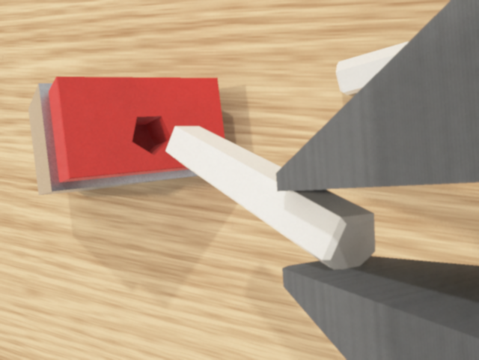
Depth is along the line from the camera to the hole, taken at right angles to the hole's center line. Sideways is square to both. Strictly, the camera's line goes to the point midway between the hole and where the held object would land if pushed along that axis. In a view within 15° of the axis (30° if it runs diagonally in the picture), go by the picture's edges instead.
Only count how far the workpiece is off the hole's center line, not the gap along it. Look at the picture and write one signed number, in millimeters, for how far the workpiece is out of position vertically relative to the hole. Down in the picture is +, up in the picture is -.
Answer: +7 mm
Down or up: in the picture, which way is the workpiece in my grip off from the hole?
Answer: down
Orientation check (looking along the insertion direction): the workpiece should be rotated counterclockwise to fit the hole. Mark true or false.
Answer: True
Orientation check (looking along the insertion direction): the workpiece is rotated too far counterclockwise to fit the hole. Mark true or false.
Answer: False
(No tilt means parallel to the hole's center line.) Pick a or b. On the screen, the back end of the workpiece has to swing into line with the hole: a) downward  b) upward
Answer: b
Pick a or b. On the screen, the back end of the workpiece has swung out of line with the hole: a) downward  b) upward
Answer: a
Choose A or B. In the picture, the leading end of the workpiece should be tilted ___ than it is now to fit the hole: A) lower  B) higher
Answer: A
